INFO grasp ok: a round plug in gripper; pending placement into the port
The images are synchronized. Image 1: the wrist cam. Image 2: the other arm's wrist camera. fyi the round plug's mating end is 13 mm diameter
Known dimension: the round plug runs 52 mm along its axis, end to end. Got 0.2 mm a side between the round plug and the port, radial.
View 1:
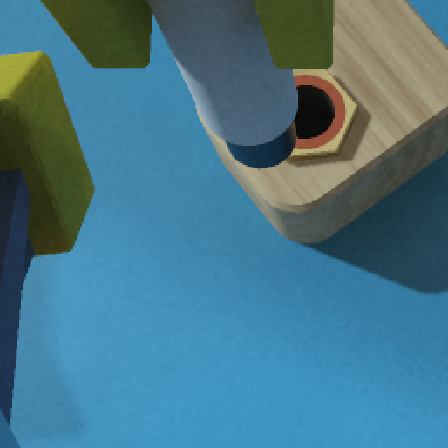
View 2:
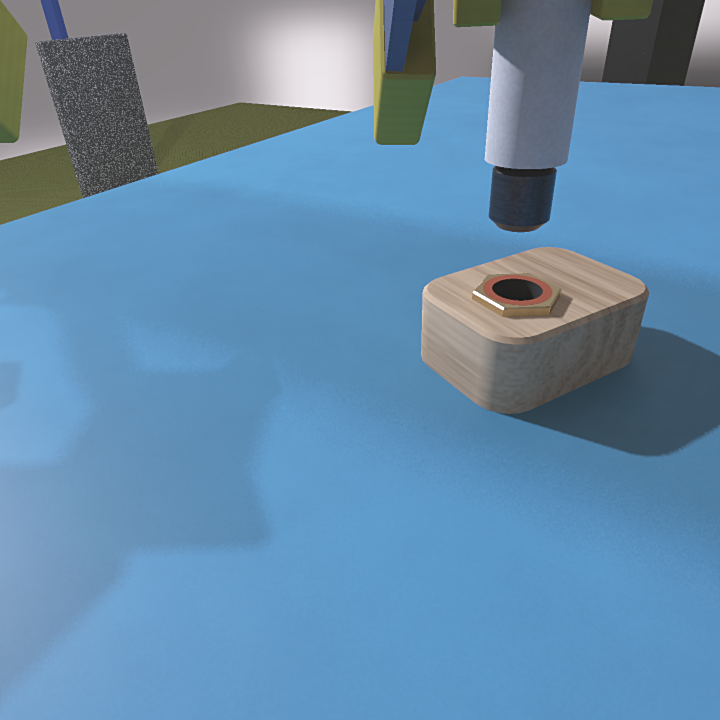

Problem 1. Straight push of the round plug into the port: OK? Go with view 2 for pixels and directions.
No. Move the round plug 1.7 mm right and 20.6 mm away from the camera. Then guide it straight in.
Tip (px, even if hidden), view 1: [263, 141]
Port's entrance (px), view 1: [305, 111]
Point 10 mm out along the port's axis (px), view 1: [299, 88]
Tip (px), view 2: [517, 225]
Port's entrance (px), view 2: [517, 289]
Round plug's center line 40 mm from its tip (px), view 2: [542, 12]
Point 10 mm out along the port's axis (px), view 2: [521, 255]
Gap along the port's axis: 25.4 mm
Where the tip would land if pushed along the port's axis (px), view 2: [506, 325]
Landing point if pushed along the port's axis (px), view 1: [283, 195]
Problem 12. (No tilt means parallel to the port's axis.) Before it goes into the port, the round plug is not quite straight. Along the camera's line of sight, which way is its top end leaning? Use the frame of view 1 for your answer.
Away from the camera
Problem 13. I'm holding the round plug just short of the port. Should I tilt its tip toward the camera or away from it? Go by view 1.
Away from the camera.
